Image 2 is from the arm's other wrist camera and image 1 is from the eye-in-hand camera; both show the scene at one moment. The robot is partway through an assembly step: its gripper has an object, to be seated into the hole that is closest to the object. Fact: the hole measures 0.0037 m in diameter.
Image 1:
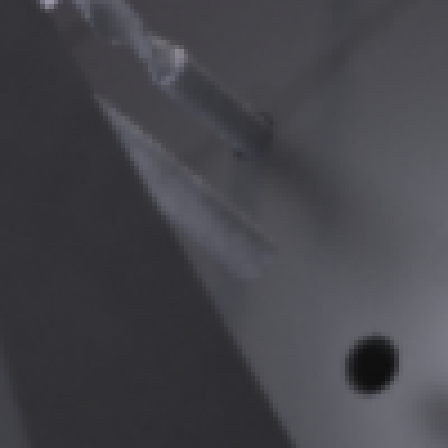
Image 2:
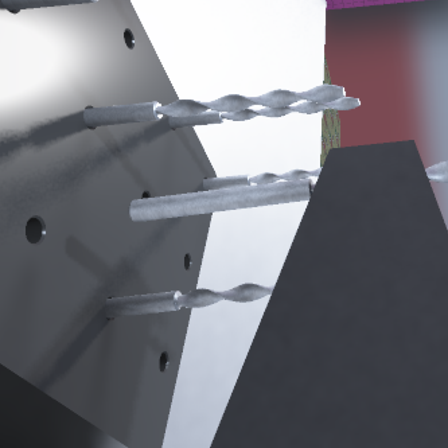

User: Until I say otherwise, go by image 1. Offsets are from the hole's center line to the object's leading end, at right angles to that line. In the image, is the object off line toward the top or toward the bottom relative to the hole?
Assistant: Toward the top
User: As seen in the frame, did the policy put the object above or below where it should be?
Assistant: Above
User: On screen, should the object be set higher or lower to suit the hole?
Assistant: lower
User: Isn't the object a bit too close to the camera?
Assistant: No
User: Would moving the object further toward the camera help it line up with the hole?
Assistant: Yes
